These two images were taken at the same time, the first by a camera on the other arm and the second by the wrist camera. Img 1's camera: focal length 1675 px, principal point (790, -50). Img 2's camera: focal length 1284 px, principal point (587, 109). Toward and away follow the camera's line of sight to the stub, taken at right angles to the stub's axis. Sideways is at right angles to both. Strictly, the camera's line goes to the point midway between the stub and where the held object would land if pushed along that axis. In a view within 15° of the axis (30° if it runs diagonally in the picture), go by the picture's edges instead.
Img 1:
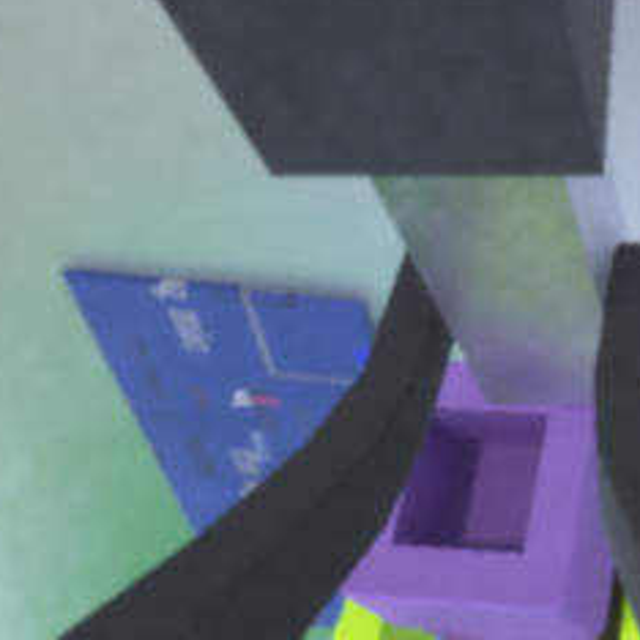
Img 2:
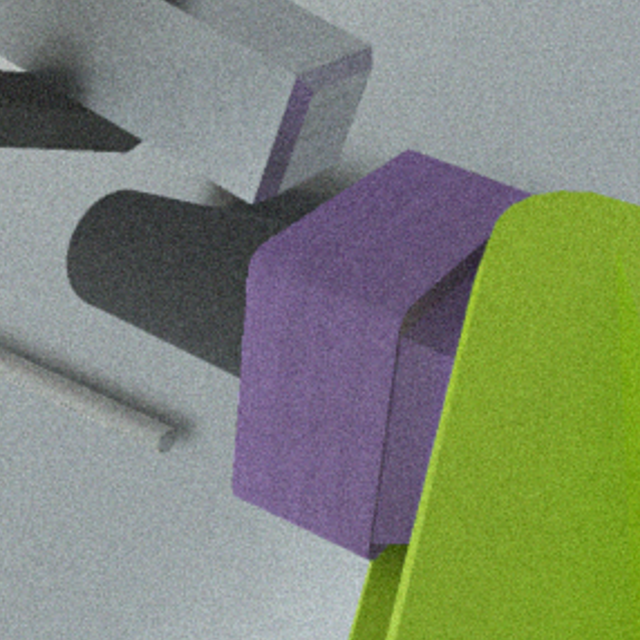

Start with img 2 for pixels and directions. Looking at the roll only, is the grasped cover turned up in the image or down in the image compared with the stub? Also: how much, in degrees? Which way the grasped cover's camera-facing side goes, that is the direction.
Down, 6 deg

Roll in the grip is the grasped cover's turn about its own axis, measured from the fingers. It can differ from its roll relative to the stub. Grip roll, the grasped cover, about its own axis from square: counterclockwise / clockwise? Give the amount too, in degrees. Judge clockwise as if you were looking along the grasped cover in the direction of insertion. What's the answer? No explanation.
0 deg

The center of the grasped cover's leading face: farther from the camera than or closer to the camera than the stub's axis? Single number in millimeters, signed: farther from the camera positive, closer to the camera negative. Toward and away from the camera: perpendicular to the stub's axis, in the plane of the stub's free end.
-3.8

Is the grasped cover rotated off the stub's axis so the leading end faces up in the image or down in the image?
Down

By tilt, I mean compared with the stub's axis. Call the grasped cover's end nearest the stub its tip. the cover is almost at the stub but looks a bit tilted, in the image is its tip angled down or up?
its tip is angled down.

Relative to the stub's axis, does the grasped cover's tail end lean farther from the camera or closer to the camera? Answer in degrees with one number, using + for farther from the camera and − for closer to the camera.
-8

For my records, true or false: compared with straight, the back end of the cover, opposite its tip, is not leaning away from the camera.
True

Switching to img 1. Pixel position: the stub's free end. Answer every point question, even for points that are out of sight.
(565, 341)

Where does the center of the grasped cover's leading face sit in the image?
(471, 478)

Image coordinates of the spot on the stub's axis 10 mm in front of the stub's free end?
(576, 373)

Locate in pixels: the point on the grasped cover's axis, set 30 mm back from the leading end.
(564, 558)

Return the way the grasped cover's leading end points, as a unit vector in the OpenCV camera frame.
[-0.19, -0.55, -0.81]

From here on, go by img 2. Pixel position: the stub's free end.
(326, 129)

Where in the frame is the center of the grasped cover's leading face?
(325, 313)

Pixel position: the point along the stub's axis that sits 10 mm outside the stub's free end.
(421, 183)

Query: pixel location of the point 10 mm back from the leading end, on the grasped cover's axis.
(430, 357)

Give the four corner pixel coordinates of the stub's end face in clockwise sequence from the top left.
(313, 93), (372, 68), (337, 162), (277, 194)

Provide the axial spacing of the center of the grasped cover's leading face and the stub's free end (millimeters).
9.8 mm

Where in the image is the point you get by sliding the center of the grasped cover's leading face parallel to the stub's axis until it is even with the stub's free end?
(228, 255)

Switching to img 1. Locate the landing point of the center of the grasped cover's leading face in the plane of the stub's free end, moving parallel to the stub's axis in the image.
(453, 450)
